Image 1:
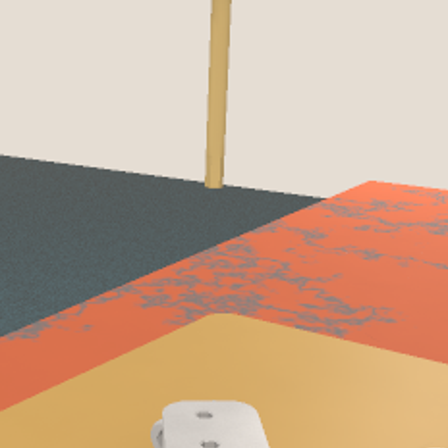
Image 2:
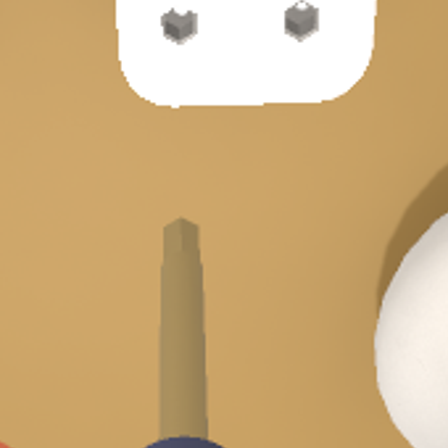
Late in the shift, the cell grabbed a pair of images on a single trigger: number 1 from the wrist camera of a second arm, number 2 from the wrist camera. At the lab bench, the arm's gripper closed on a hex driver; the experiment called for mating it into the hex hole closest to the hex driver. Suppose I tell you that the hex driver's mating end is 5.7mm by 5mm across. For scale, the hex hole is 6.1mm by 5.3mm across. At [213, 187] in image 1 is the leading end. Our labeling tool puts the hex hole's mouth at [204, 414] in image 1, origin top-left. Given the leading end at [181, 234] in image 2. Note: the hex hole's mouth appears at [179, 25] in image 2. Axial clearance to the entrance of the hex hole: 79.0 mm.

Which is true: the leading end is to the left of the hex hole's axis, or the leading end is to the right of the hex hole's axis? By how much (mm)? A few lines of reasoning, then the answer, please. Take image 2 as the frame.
Leading end at [181, 234], hex hole at [179, 25]
Gap along the axis ≈ 79.0 mm
Pushed straight in, it lands at [179, 25]
Its miss has a component of 0.0 px right
Scale that way ≈ 5.52 px/mm
Offset = 0.0 / 5.52 = 0.0 mm
So: 0.0 mm
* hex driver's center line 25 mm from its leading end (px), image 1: [217, 104]
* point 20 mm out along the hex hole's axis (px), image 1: [206, 361]
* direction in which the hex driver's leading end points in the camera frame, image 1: [-0.06, 0.93, 0.36]
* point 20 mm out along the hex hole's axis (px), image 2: [179, 69]
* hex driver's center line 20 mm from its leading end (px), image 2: [182, 308]
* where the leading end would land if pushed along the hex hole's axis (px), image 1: [204, 414]
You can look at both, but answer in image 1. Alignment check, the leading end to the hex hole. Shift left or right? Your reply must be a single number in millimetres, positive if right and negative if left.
0.0
